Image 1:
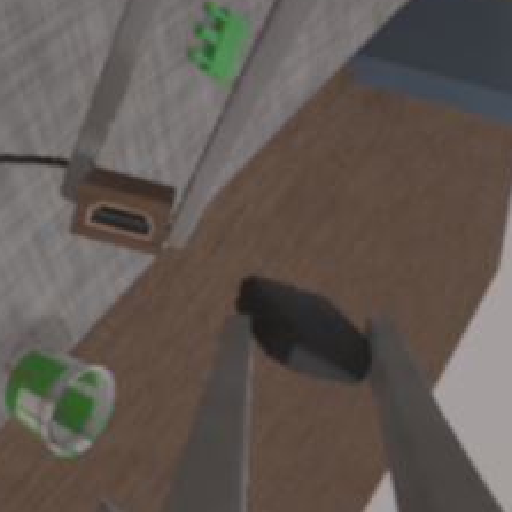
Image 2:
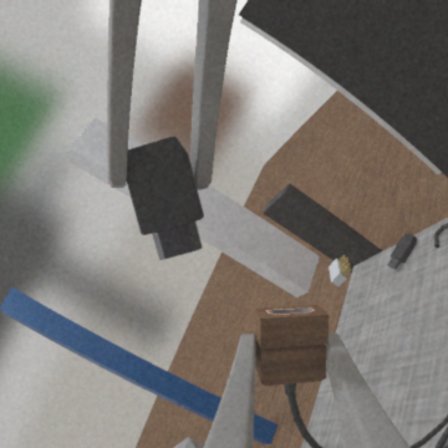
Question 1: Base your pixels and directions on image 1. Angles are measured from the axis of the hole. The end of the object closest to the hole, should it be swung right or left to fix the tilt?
It should be swung right.
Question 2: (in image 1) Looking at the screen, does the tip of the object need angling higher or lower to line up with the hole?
Lower
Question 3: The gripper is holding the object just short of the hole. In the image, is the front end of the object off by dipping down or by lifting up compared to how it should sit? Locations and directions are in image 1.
up
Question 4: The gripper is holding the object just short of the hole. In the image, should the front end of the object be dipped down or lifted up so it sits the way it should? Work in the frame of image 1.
down
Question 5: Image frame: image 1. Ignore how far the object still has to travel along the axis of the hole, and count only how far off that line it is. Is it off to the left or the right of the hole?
right
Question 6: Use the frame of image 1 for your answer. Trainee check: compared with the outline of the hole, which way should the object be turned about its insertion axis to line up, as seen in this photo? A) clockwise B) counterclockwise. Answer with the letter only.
B
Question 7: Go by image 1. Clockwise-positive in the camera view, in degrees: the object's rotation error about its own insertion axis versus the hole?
4.4°
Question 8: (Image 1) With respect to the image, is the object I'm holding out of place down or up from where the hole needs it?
down
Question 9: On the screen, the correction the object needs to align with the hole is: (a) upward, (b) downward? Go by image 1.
(a) upward
